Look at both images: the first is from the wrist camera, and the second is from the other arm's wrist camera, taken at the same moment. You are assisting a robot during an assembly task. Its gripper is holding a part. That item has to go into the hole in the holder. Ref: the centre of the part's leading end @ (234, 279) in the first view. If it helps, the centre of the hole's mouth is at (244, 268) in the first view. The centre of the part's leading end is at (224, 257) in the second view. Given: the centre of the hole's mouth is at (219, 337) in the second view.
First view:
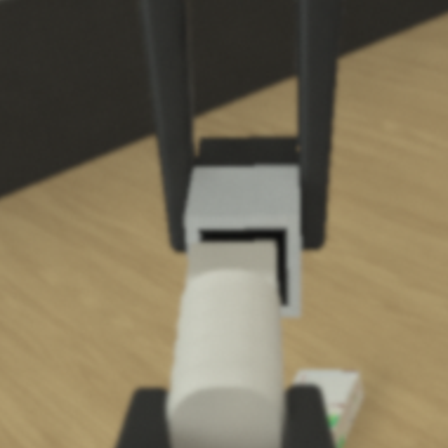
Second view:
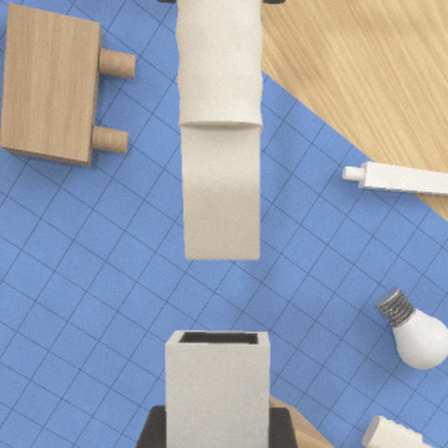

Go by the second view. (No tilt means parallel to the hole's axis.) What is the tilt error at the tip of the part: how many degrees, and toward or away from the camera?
1.9° away from the camera
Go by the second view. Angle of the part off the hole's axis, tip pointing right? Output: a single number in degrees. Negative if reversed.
+1.2
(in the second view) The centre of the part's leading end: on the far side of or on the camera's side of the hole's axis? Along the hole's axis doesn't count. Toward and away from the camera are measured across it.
camera's side
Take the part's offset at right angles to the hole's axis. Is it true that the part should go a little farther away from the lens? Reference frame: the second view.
Yes
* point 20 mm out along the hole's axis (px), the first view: (240, 338)
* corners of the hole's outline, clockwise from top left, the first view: (200, 231), (284, 229), (286, 304), (205, 305)
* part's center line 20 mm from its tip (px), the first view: (231, 352)
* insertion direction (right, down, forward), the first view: [0.00, -0.54, 0.84]
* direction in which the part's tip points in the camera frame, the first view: [-0.02, -0.51, 0.86]
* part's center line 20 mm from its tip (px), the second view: (221, 110)
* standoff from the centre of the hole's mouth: 12.6 mm
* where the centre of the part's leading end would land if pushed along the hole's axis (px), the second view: (223, 342)
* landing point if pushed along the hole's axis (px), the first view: (237, 238)
